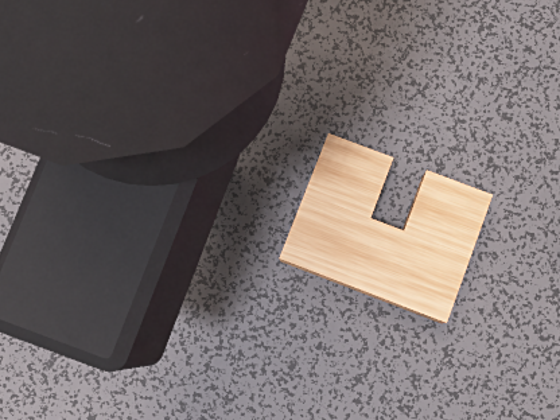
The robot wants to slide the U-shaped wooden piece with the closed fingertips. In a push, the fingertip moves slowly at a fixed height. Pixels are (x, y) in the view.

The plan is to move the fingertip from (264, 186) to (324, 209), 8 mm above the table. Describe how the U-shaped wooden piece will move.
It slides along with almost no turn.
